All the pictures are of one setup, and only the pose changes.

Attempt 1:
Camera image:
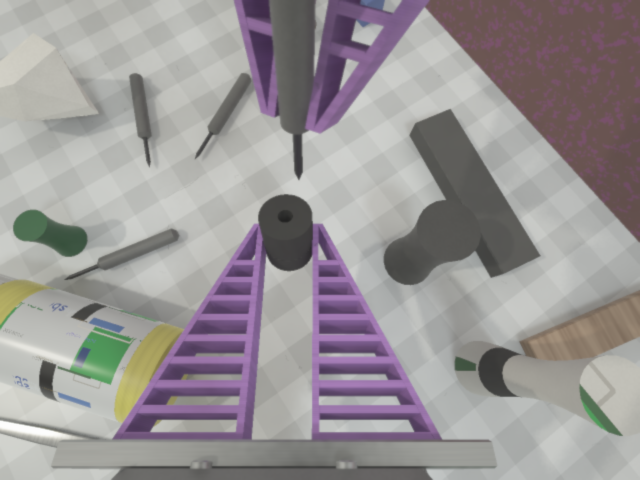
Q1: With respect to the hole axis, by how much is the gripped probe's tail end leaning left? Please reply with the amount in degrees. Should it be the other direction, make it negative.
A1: -1
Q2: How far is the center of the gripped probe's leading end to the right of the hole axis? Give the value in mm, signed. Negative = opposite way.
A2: 5
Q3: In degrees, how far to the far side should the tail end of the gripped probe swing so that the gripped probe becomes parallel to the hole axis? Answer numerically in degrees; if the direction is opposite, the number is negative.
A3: 1
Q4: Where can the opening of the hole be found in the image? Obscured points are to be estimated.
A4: (285, 216)
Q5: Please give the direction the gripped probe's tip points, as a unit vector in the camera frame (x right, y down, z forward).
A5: [-0.02, 0.47, 0.88]

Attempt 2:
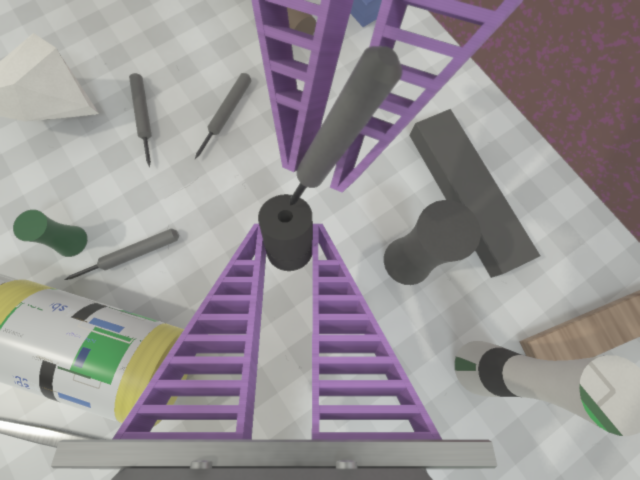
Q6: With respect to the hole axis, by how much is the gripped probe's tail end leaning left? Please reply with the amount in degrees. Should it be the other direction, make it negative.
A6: -17
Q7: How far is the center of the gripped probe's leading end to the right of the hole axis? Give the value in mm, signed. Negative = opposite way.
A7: 2
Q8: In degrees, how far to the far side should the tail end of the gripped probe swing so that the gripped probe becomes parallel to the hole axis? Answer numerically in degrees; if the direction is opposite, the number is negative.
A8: 14
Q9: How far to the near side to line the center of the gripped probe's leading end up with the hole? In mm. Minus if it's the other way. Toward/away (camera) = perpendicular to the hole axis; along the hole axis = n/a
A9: 3
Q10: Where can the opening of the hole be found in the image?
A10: (285, 216)
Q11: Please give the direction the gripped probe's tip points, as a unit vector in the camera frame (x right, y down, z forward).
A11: [-0.32, 0.28, 0.91]

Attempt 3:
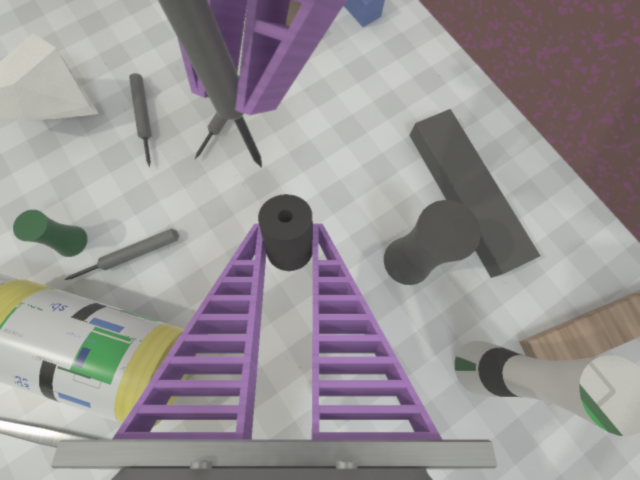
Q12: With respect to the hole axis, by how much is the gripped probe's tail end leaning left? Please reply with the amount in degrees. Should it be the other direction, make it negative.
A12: 10
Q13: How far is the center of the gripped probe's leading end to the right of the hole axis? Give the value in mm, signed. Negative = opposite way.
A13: -5
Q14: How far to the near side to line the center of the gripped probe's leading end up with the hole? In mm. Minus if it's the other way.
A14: 4
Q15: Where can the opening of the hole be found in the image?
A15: (285, 216)
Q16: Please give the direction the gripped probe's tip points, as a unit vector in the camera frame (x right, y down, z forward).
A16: [0.17, 0.46, 0.87]

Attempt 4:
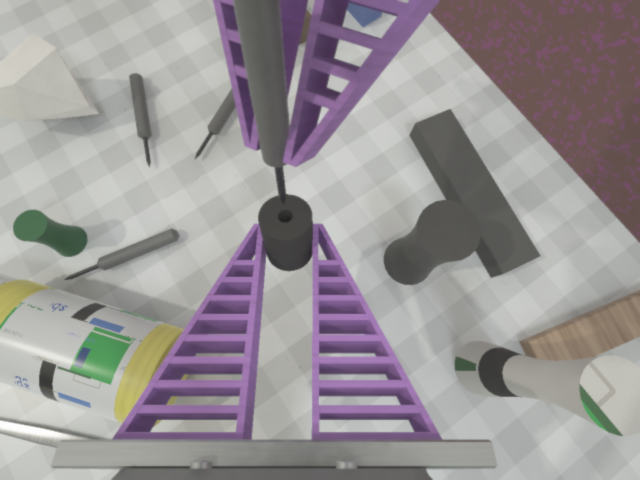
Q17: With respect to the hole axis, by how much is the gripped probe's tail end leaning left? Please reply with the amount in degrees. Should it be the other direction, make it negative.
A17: 0
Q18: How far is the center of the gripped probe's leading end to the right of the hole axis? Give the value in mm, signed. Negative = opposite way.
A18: 0
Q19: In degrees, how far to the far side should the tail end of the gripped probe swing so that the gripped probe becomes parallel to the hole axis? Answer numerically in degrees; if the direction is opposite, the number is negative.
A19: 0
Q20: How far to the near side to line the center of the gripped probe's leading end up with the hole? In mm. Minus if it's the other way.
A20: 0
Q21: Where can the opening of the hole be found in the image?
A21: (285, 216)
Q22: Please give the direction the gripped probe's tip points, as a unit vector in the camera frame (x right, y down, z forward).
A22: [0.00, 0.48, 0.88]

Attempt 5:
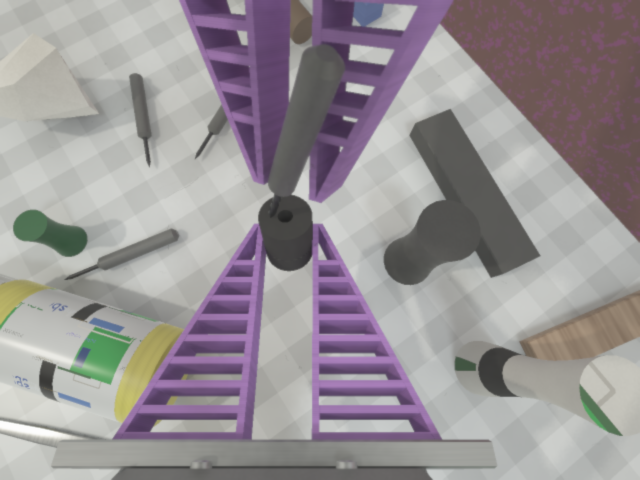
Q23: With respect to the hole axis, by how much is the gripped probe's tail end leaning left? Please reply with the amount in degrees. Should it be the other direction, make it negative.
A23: -13
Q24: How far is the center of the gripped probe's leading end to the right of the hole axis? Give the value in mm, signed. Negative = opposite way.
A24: -5
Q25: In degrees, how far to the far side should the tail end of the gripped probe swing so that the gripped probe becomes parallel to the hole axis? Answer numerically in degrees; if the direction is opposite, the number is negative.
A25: 10
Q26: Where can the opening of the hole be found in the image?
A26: (285, 216)
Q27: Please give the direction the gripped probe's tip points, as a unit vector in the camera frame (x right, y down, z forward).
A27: [-0.26, 0.36, 0.90]

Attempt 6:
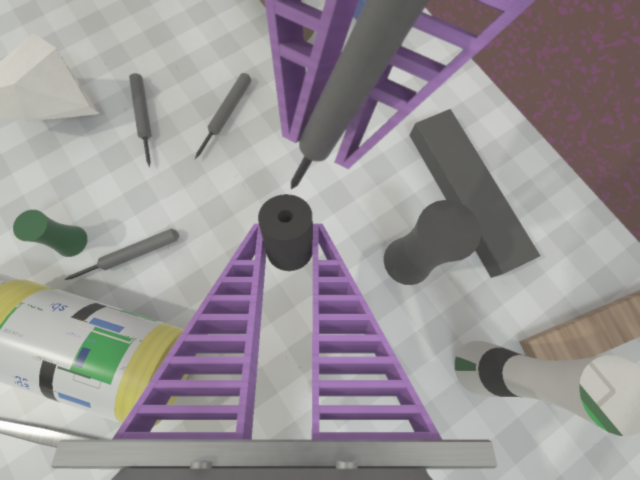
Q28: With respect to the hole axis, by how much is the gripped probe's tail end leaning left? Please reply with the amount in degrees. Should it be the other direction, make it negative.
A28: -17
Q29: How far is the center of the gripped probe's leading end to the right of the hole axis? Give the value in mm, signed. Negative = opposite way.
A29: 3
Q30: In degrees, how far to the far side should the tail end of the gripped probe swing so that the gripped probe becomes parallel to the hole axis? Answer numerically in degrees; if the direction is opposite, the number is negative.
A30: 11
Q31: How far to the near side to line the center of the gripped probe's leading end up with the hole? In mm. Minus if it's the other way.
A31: -2
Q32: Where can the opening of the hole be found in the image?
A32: (285, 216)
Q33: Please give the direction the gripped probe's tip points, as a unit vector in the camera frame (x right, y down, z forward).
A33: [-0.32, 0.32, 0.89]

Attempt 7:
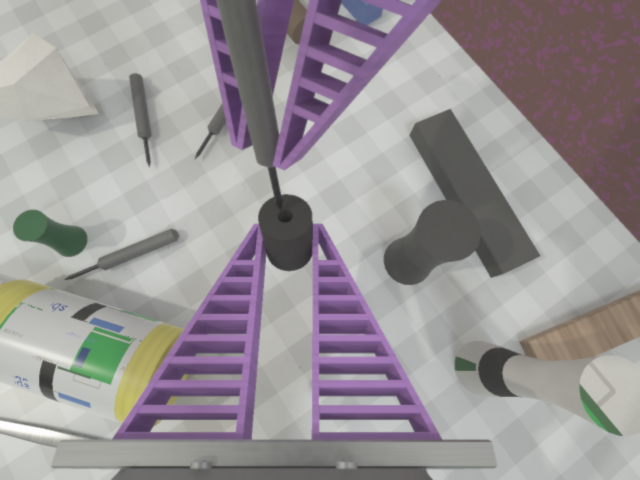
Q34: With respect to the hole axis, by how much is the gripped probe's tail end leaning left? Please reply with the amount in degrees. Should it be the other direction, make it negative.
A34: 3
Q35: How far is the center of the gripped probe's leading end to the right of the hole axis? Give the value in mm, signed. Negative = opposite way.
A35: -1
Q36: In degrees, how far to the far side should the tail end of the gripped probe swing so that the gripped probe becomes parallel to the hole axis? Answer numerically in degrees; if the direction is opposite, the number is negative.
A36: -11
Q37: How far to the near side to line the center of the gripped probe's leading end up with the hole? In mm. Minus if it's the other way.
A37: 2
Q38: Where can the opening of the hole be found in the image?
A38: (285, 216)
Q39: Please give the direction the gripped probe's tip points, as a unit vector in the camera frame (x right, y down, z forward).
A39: [0.07, 0.62, 0.78]

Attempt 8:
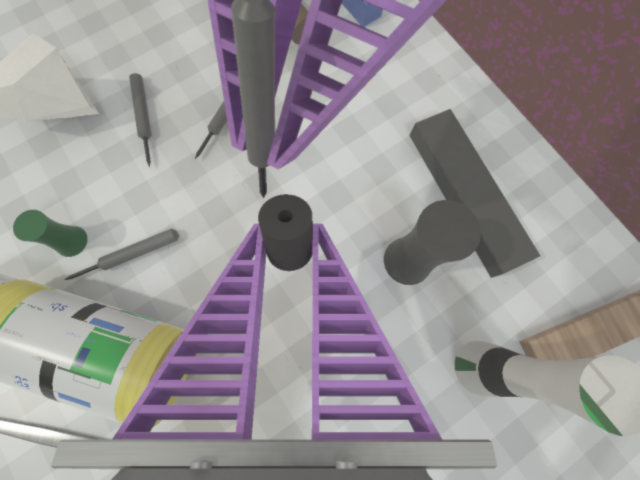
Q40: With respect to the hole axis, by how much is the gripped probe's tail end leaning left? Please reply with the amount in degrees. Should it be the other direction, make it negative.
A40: -5
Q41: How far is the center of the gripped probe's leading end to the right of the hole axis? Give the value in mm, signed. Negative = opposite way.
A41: -6
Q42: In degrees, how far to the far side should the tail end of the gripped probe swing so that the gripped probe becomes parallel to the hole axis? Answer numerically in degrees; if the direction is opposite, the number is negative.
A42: 4
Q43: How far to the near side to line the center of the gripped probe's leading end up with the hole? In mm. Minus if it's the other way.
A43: 8
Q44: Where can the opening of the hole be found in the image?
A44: (285, 216)
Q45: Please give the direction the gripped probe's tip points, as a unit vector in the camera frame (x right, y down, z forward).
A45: [-0.10, 0.43, 0.90]
